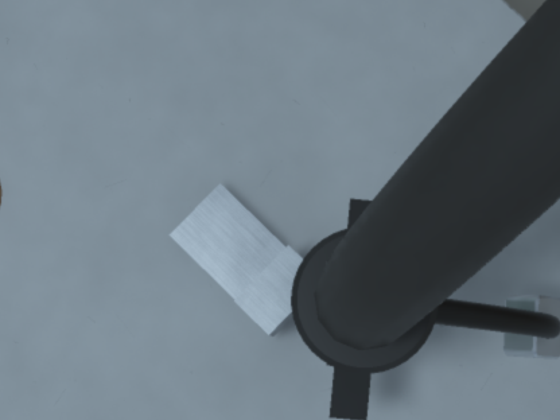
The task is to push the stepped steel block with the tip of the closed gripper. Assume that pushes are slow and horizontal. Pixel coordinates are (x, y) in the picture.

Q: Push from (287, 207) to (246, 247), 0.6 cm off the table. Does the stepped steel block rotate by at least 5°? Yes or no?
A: Yes
